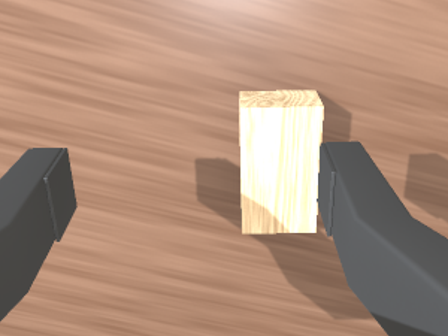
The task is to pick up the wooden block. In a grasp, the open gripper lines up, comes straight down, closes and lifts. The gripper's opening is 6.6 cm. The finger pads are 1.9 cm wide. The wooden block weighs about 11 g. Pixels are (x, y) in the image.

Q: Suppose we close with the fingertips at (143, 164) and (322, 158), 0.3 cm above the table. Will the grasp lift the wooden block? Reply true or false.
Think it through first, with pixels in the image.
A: Way in: clear.
The fingers overlap it by 1.1 cm from their tips.
Width at the pads: 2.6 cm
Once gripped, the pads press on it head-on.
Weight: about 11 g
Center of mass: (278, 163), 0.1 cm horizontally from the middle of where it's gripped
The pads can hold that.
Answer: true
